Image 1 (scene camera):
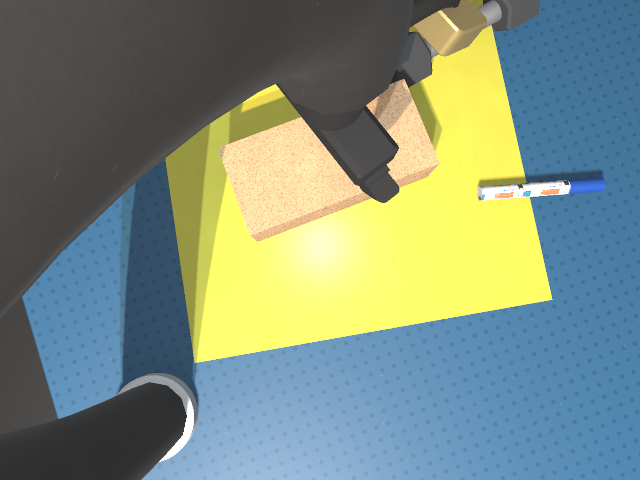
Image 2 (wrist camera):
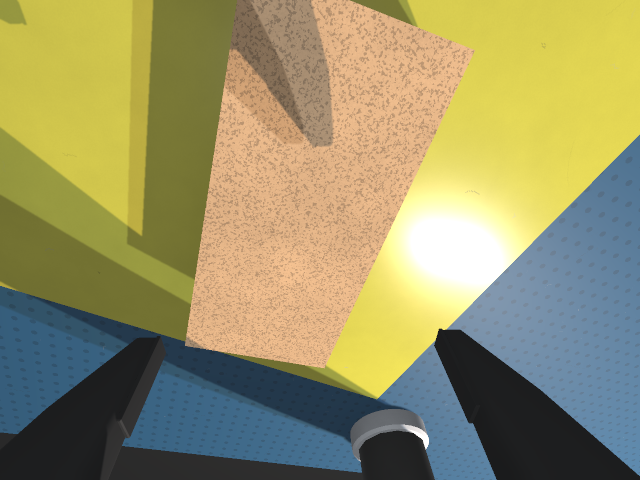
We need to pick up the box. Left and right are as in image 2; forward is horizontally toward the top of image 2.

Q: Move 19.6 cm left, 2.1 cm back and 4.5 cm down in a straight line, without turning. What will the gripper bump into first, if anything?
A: Nothing
